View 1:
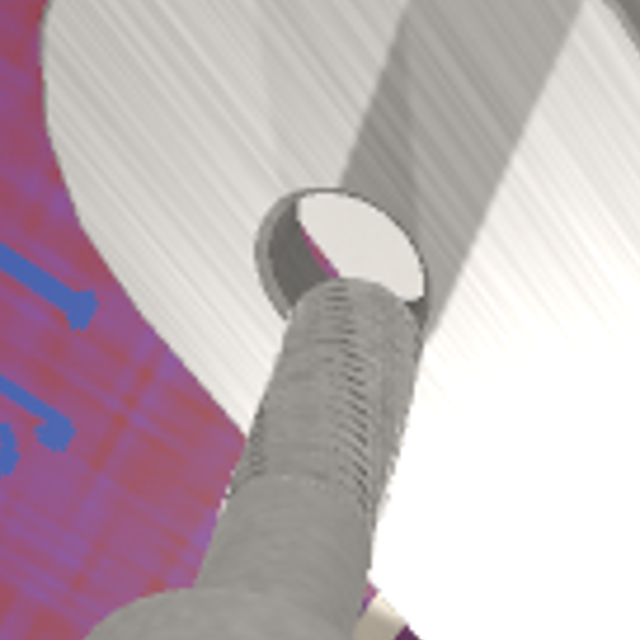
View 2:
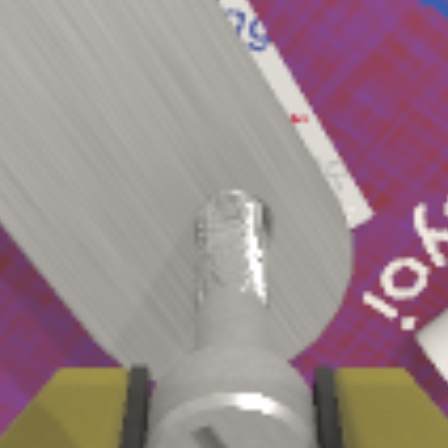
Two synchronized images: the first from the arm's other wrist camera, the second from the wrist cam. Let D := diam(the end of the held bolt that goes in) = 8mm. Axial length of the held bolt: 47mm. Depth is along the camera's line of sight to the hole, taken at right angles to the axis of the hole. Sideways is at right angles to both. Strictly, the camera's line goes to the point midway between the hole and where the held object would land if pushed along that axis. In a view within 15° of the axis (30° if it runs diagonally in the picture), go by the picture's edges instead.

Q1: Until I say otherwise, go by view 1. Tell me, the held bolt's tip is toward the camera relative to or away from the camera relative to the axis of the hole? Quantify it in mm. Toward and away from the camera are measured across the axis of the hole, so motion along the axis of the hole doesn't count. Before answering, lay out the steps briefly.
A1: View 1: tip at [357, 337], hole at [343, 275]
View 2: tip at [231, 215], hole at [235, 230]
Let g be the gap along the axis, d the offset away from view 1's camera, and s the offset to the right in view 1
s ≈ 2.6 mm
In view 1 it looks 2.4 mm out along the axis: 0.54 g + 0.84 d - 0.02 s = 2.4
In view 2 it looks -1.9 mm out along the axis: 0.49 g - 0.45 d - 0.75 s = -1.9
Solving: g = 1.7 mm, d = 1.8 mm
=> away, 1.8 mm
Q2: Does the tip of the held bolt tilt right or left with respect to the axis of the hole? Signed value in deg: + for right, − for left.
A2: -7
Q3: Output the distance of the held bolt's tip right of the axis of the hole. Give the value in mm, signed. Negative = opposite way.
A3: 2.6
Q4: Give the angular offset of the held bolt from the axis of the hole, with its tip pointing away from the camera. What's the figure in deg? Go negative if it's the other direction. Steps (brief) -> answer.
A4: Tip at [357, 337]
30 mm back along its center line: [273, 616]
If it were straight, that would be at [170, 621]
The difference has a component of 54.6 px toward the camera
At about 15.17 px/mm, that's 54.6 / 15.17 = 3.6 mm
Its tail end leans asin(3.6 / 30) = 7° that way, so its tip points away from the camera
=> 7
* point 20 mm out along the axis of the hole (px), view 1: [224, 444]
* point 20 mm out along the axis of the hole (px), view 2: [266, 312]
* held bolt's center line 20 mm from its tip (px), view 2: [231, 300]
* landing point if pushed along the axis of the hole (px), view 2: [229, 209]
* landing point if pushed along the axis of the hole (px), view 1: [366, 323]
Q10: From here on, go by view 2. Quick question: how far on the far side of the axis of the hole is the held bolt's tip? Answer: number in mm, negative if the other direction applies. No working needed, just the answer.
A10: -3.1
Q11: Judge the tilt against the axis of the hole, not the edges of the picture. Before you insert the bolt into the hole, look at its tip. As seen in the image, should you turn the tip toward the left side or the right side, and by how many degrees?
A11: The left side, 10 degrees
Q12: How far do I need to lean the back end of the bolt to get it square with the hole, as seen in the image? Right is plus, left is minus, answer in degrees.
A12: 10°
